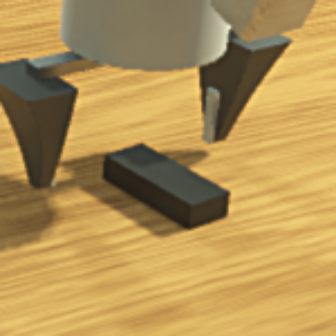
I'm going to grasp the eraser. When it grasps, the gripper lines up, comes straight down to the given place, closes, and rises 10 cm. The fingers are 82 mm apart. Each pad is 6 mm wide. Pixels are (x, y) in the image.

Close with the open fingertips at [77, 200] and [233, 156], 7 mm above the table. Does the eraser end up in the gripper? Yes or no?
Yes
